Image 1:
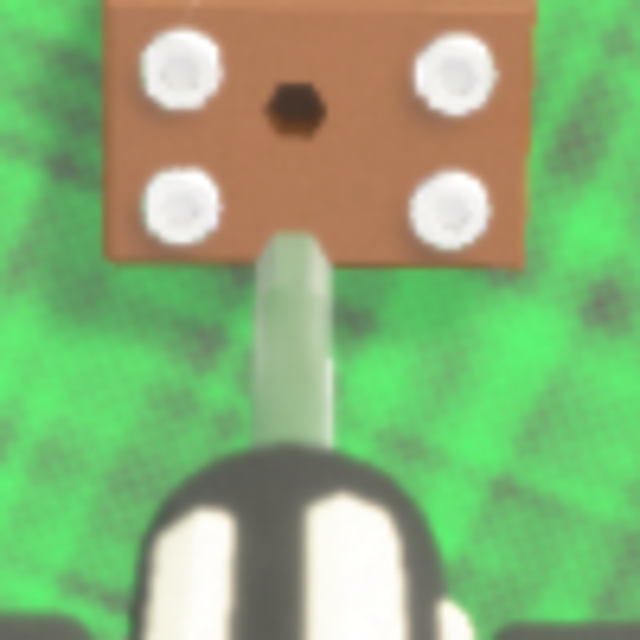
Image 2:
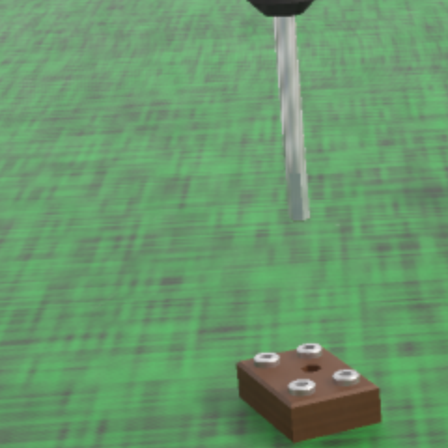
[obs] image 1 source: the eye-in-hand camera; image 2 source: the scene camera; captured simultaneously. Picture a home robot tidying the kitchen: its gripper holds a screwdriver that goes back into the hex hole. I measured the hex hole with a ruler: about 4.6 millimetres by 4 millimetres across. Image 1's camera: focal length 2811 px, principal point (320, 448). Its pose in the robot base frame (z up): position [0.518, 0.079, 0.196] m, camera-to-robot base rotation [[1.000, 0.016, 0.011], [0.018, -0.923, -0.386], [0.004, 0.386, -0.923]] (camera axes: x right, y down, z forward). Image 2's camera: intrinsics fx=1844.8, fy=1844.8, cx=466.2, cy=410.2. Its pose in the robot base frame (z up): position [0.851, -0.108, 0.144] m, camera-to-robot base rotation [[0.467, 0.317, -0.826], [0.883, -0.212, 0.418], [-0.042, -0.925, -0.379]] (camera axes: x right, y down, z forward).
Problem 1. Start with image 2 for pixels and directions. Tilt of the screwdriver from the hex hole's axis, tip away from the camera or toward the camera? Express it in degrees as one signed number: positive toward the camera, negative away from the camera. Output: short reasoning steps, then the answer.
If it were straight, the screwdriver would be seen about 74° from end-on
It's seen about 74° from end-on
Its tail end leans 74 - 74 = 0°
Answer: 0
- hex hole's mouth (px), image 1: (295, 111)
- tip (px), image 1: (292, 262)
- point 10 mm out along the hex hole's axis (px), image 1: (294, 153)
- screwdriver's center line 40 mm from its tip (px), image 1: (290, 547)
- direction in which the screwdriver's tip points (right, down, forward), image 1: [-0.01, -0.38, 0.92]
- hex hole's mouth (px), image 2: (311, 368)
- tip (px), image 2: (299, 219)
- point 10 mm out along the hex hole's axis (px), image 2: (307, 323)
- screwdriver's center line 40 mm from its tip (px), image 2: (284, 19)
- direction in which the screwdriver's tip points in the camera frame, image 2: [0.04, 0.92, 0.38]
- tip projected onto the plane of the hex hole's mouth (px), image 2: (311, 368)
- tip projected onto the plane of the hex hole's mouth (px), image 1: (294, 110)
